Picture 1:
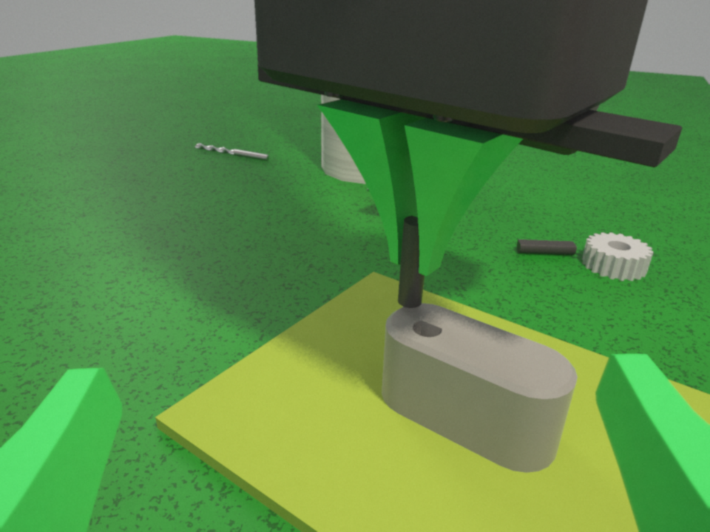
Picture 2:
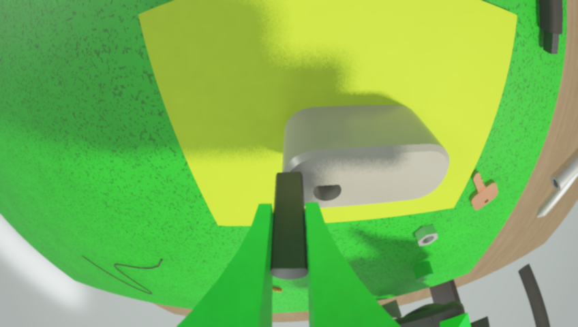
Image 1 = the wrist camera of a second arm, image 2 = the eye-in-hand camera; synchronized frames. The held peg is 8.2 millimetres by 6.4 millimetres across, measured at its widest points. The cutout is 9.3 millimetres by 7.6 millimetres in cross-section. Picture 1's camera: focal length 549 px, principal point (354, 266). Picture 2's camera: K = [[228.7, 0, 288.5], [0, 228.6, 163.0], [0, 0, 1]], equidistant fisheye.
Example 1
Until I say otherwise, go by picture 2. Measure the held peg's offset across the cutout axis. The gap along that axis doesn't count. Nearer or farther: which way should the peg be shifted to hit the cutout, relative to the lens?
Farther

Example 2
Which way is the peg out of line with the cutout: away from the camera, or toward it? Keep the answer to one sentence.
It is out of line toward the camera.
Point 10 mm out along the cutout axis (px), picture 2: (330, 215)

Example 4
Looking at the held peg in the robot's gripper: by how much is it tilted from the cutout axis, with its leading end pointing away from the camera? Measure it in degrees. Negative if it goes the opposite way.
-0.7
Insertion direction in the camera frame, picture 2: [0.02, -0.63, 0.77]
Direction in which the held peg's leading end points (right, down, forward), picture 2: [0.00, -0.64, 0.77]
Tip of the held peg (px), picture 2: (289, 177)

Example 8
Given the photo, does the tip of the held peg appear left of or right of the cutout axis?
Left
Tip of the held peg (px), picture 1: (409, 301)
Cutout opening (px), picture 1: (427, 328)
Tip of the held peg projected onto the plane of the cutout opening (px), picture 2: (289, 174)
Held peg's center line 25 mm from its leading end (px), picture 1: (415, 234)
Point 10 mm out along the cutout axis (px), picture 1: (430, 301)

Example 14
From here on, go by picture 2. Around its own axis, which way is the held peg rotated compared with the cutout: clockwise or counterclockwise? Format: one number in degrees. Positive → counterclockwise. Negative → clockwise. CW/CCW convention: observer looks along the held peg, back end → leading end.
-3.0
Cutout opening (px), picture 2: (327, 191)
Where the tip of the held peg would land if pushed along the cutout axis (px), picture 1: (409, 305)
